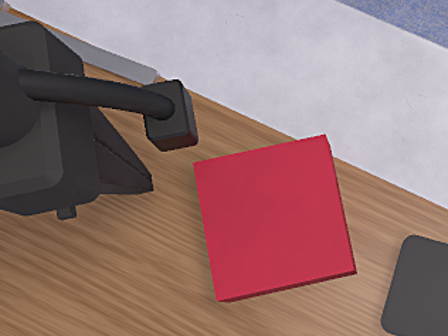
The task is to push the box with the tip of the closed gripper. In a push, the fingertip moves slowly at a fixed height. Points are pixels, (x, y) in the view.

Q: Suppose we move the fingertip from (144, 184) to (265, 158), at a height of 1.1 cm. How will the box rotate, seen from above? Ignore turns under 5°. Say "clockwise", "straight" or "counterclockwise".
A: clockwise
